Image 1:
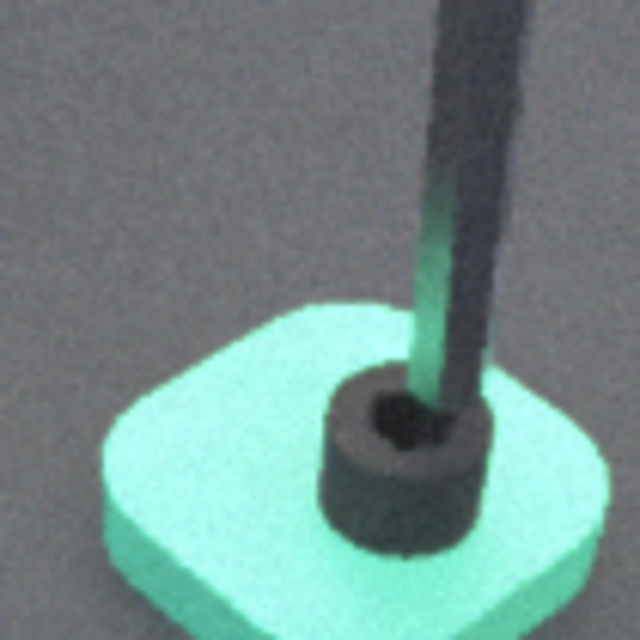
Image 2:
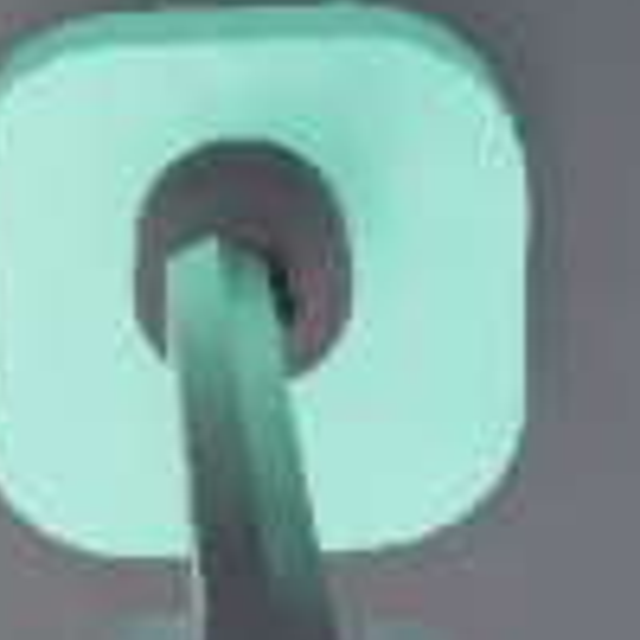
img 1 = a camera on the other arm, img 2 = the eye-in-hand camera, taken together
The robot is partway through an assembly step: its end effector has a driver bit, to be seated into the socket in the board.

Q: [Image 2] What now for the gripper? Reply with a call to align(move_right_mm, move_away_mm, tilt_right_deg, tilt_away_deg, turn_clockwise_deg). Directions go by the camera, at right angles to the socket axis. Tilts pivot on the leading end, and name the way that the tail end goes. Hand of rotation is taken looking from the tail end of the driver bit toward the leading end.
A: align(1.8, 1.9, -3, -1, -3)
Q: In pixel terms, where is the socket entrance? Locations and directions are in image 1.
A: (410, 418)
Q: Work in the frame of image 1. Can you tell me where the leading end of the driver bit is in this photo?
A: (448, 387)
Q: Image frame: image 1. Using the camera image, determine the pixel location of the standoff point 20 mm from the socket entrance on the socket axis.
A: (438, 227)
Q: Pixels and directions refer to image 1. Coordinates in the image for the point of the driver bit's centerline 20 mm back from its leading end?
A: (467, 194)
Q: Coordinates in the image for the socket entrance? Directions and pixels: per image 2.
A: (243, 291)
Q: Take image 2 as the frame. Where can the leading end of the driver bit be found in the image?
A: (214, 285)
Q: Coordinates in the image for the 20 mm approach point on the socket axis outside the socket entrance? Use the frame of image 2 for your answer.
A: (250, 420)
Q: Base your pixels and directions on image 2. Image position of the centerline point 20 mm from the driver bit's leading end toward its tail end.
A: (234, 422)
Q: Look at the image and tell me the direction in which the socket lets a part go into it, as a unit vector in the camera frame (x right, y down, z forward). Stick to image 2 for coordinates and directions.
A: [-0.02, -0.39, 0.92]
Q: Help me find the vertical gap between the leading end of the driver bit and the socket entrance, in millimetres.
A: 4
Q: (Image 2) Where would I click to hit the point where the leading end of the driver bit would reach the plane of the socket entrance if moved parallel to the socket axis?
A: (213, 264)
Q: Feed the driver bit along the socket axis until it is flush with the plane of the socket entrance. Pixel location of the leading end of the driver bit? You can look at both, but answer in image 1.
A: (442, 420)
